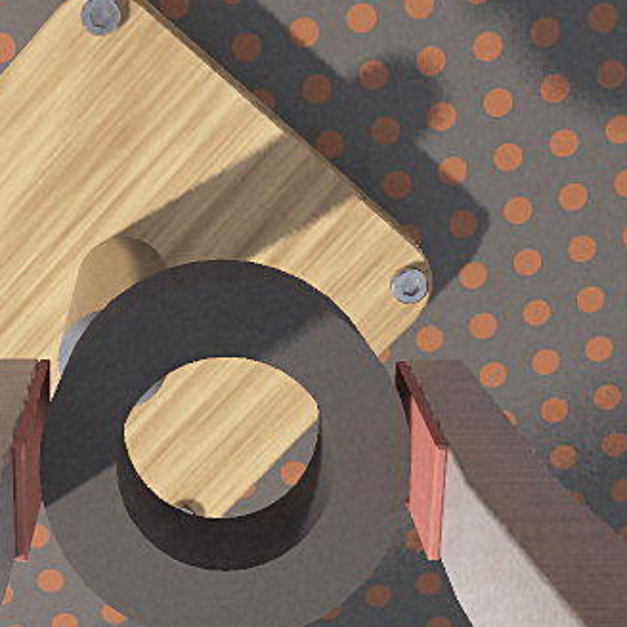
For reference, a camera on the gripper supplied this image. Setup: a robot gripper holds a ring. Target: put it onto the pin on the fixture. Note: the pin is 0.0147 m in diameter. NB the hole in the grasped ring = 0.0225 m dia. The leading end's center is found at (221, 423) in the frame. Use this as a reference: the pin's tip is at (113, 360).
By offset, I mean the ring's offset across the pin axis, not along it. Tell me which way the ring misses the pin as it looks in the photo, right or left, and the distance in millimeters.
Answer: Right, 13.4 millimeters
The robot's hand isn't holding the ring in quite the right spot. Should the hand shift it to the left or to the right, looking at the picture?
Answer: It should shift it to the left.
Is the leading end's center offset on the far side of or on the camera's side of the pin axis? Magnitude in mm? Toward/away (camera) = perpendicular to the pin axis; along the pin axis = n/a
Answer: camera's side, 1.0 mm
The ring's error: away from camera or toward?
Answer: Toward the camera.
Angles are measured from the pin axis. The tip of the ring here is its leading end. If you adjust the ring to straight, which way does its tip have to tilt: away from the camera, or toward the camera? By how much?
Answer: Toward the camera, 10 degrees
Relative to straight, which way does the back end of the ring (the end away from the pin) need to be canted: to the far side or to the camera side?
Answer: Far side
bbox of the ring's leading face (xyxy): [55, 259, 386, 583]
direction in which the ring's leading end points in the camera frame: [-0.03, -0.08, 1.00]
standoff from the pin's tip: 19.5 mm
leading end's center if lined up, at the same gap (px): (104, 430)
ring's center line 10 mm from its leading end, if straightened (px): (225, 467)
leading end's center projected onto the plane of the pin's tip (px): (215, 354)
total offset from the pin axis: 13.4 mm
